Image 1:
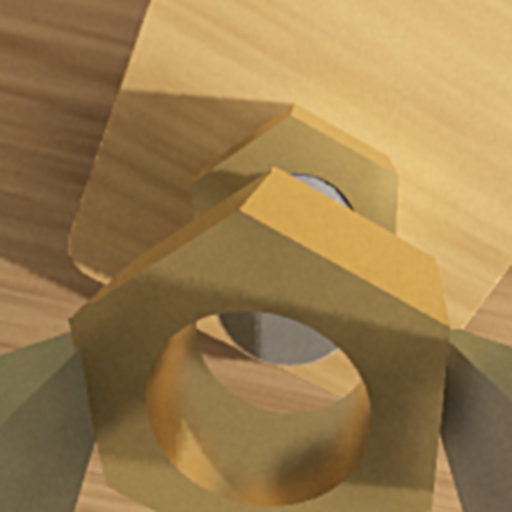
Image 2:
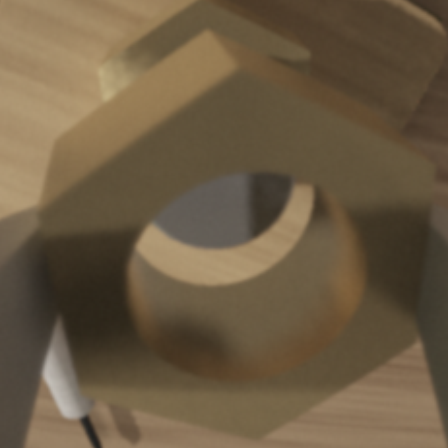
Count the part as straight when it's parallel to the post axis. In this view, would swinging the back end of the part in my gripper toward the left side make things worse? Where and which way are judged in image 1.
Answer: Yes
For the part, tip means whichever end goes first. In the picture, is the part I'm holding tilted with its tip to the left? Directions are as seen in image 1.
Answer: No
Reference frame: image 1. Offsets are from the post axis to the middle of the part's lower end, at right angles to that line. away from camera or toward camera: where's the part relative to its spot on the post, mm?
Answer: away from camera, 1.2 mm
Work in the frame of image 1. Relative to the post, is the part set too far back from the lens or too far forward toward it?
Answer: Too far back from the lens, 1.2 mm.
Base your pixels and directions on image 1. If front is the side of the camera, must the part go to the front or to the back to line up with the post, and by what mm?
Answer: To the front, 1.2 mm.
